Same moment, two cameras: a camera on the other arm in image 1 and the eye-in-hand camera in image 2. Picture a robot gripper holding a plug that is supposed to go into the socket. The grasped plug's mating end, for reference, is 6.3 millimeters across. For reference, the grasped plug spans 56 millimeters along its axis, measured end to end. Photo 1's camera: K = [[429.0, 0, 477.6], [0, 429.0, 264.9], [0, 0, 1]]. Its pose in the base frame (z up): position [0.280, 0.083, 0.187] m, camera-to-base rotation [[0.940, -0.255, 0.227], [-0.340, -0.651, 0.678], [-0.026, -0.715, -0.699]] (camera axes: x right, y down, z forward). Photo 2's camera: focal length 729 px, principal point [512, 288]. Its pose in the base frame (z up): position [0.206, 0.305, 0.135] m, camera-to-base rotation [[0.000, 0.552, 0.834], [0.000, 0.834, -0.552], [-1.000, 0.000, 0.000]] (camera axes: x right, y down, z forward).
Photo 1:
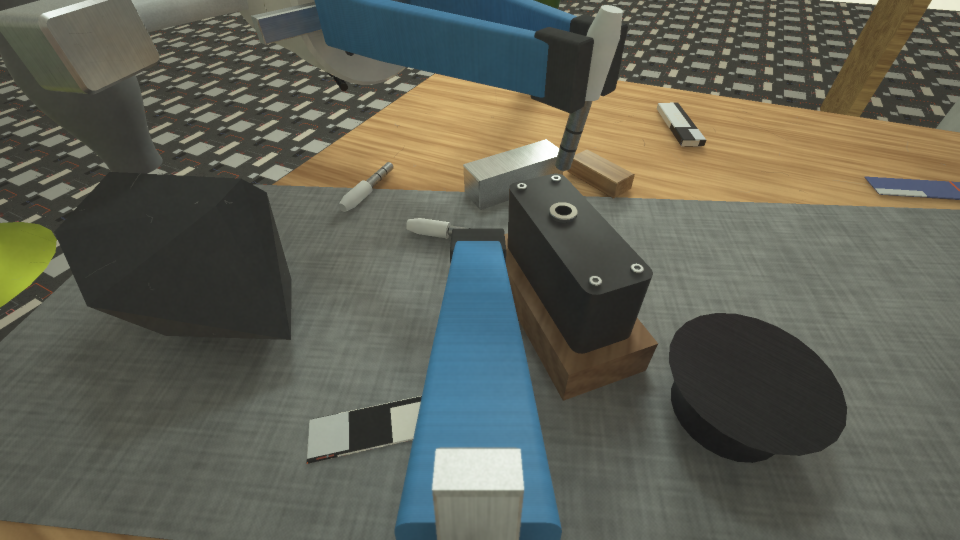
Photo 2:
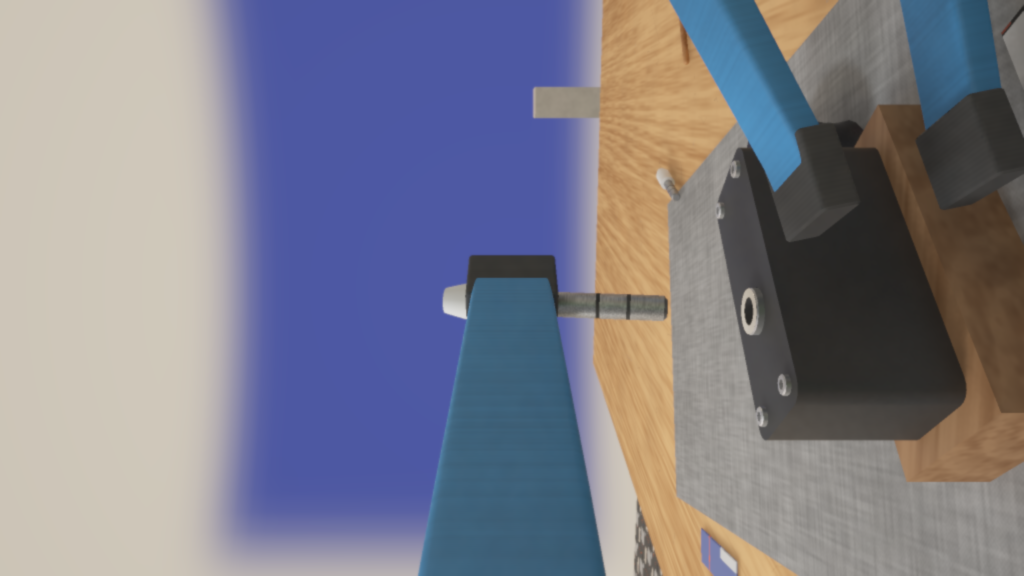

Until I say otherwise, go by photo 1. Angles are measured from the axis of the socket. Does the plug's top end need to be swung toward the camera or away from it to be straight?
The top end needs to be swung away from the camera.
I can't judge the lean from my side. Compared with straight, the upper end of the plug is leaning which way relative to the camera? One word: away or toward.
toward
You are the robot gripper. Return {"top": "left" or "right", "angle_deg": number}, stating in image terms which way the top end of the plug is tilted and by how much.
{"top": "right", "angle_deg": 9}
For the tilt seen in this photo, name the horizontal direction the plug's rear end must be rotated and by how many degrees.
Left, 9°
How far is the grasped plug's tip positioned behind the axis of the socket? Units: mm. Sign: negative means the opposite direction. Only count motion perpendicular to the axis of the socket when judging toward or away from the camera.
-1
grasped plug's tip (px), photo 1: [561, 167]
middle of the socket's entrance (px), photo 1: [563, 210]
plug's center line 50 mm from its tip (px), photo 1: [605, 30]
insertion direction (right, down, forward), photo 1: [0.03, 0.71, 0.70]
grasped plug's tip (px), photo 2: [667, 308]
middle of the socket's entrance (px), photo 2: [748, 311]
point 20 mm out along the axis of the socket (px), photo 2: [668, 311]
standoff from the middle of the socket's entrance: 21 mm
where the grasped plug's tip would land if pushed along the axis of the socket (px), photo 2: [752, 308]
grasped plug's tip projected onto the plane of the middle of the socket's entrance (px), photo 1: [556, 210]
